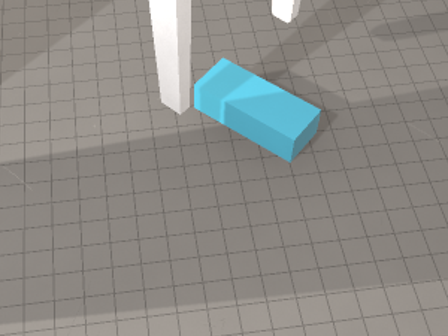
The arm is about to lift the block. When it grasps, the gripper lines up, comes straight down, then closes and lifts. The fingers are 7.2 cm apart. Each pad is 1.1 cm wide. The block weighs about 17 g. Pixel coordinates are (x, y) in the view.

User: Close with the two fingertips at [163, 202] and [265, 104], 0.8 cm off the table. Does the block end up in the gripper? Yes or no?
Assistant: No
